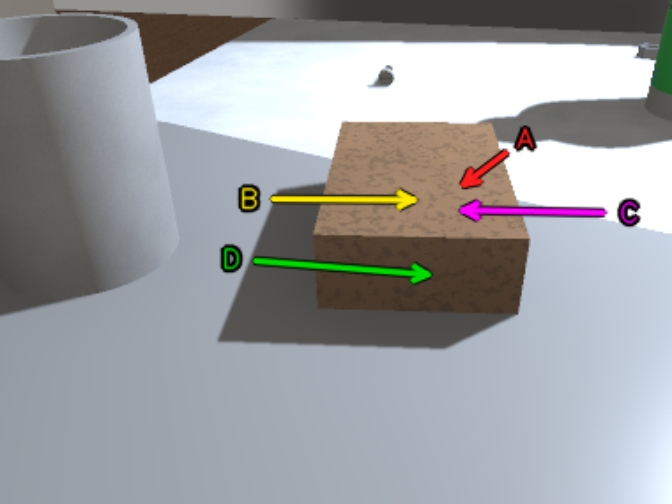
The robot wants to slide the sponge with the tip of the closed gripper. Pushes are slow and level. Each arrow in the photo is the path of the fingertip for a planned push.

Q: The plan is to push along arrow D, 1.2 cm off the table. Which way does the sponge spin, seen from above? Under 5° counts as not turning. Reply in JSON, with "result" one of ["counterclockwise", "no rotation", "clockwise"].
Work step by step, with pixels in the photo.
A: The push goes from [255, 260] to [427, 274].
In the photo, it goes mostly right.
The center of mass is at [416, 202]. Projected to the push's height, it's at [416, 209].
The push's line passes below the center of mass.
Pushing right, below the center of mass, turns it counterclockwise.
Answer: {"result": "counterclockwise"}
